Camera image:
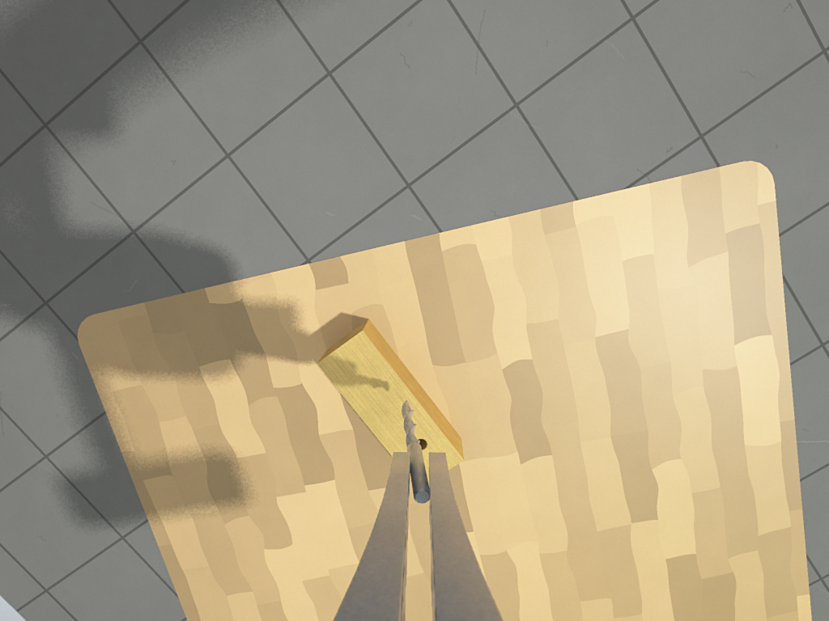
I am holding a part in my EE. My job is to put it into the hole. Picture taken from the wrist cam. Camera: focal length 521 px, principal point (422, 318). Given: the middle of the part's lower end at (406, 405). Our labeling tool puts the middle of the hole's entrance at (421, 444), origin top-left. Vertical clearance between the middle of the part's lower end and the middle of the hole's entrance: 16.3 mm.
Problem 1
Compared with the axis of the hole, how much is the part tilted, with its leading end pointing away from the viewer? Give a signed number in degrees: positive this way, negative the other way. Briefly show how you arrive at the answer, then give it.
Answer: If it were straight, the part would be seen about 23° from end-on
It's seen about 24° from end-on
Its rear end leans 24 - 23 = 1° away from the viewer, so its leading end points toward the viewer
Answer: -1
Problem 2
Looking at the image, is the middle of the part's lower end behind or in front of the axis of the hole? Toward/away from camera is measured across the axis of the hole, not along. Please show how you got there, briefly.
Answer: Leading end at (406, 405), hole at (421, 444)
Gap along the axis ≈ 16.3 mm
Pushed straight in, it lands at (408, 391)
Its miss has a component of 52.2 px toward the viewer
Scale that way ≈ 2.14 px/mm
Offset = 52.2 / 2.14 = 24.4 mm
Answer: in front
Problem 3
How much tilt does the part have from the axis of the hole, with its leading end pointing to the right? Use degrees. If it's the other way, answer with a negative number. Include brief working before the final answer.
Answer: Leading end at (406, 405)
50 mm back along its center line: (418, 472)
If it were straight, that would be at (398, 468)
The difference has a component of 20.3 px to the right
At about 3.27 px/mm, that's 20.3 / 3.27 = 6.2 mm
Its rear end leans asin(6.2 / 50) = 7° that way, so its leading end points to the left
Answer: -7
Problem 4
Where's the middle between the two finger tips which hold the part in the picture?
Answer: (419, 465)
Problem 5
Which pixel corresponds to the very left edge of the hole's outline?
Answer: (415, 444)
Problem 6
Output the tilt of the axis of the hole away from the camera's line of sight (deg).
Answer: 27°
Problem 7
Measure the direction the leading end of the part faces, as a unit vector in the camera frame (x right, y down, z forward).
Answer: [-0.10, -0.25, 0.96]
